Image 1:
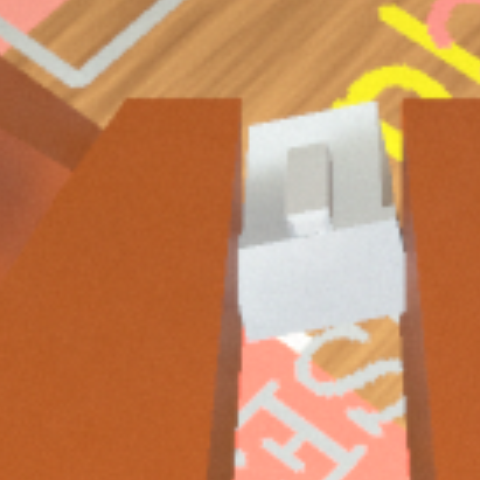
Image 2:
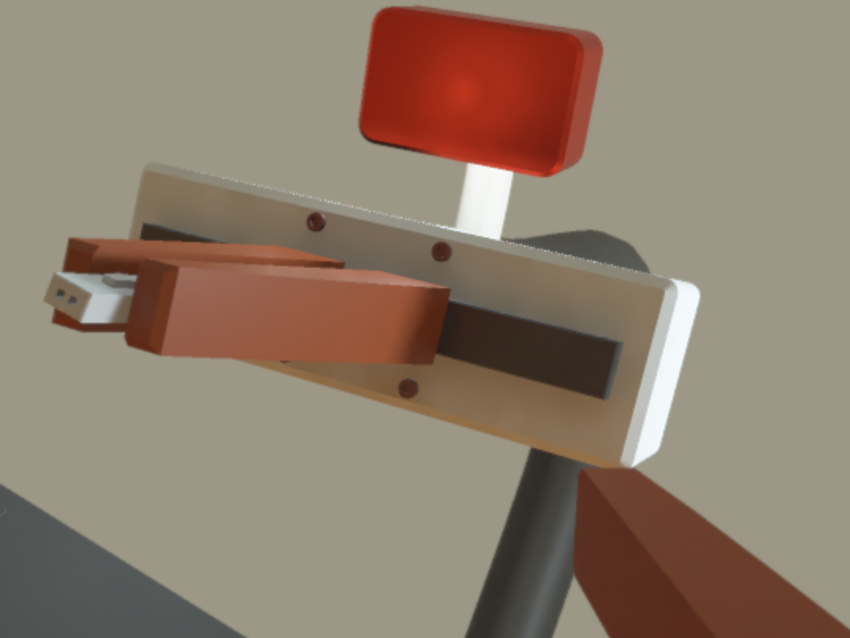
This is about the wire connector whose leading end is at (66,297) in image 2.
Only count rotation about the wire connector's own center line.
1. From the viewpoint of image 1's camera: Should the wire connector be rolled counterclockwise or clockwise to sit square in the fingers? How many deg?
clockwise, 12 degrees
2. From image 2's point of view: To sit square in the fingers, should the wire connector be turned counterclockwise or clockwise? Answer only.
counterclockwise
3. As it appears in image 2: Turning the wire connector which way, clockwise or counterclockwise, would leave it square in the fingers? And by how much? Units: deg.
counterclockwise, 12 degrees
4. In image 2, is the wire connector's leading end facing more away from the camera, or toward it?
toward
